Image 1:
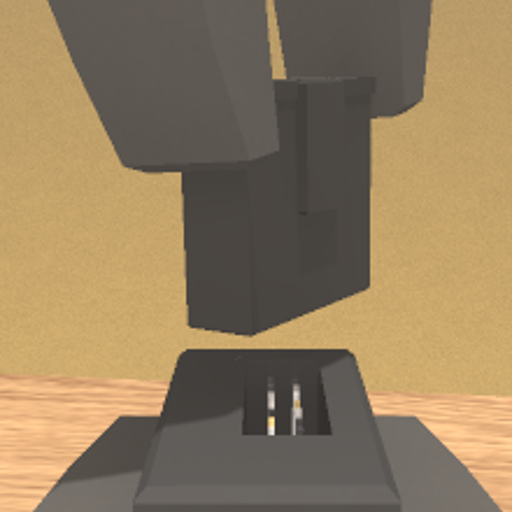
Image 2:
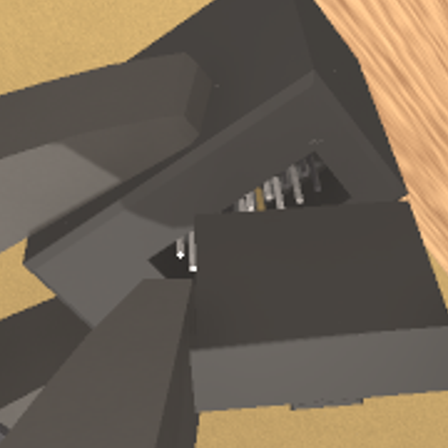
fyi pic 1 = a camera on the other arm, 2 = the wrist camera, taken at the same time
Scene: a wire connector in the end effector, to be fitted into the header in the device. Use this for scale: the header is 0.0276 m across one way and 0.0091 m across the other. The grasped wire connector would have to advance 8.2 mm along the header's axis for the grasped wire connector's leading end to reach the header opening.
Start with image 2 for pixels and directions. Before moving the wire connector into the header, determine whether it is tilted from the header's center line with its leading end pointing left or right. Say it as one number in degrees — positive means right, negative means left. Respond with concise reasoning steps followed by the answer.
Leading end at (302, 234)
20 mm back along its center line: (320, 332)
If it were straight, that would be at (323, 333)
The difference has a component of 2.5 px left
At about 8.98 px/mm, that's 2.5 / 8.98 = 0.3 mm
Its back end leans asin(0.3 / 20) = 1° that way, so its leading end points right
=> +1

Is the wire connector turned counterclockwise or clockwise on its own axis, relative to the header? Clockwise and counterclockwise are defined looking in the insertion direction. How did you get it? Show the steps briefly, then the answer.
Across its leading end, its midline runs from (196, 241) to (407, 226)
Matched to the header, that would run from (217, 287) to (391, 178)
So it's rolled about 33° clockwise
=> Clockwise

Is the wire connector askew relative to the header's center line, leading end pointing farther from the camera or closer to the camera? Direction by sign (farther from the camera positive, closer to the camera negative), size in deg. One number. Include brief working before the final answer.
Leading end at (302, 234)
20 mm back along its center line: (320, 332)
If it were straight, that would be at (323, 333)
The difference has a component of 1.7 px closer to the camera
At about 6.97 px/mm, that's 1.7 / 6.97 = 0.2 mm
Its back end leans asin(0.2 / 20) = 1° that way, so its leading end points farther from the camera
=> +1

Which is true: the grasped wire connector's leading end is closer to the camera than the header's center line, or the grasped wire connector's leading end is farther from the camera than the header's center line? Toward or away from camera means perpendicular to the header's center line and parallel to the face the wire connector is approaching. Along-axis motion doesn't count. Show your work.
Image 2: leading end at (302, 234), header at (249, 228)
Image 1: leading end at (285, 307), header at (284, 393)
Let g be the gap along the axis, d the offset away from image 2's camera, and s the offset to the right in image 2
s ≈ 6.8 mm
In image 2 it looks 1.6 mm out along the axis: 0.55 g + 0.83 d - 0.04 s = 1.6
In image 1 it looks 10.2 mm out along the axis: 0.95 g - 0.14 d + 0.28 s = 10.2
Solving: g = 8.3 mm, d = -3.2 mm
=> Closer

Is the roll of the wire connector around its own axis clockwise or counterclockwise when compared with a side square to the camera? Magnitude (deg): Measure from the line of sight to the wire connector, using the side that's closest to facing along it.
Clockwise, 7°

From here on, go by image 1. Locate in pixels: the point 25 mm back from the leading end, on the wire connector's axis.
(282, 90)

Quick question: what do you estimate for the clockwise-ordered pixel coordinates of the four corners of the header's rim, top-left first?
(246, 359), (318, 359), (332, 435), (241, 435)

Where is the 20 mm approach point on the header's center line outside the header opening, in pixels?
(284, 217)

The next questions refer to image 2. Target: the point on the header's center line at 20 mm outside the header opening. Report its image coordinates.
(261, 320)

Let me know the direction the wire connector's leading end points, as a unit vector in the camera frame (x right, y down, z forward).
[-0.11, -0.50, 0.86]

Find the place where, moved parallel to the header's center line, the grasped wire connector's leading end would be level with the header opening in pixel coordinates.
(295, 200)

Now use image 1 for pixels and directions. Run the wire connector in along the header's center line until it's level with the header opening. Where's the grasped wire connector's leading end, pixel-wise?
(285, 373)
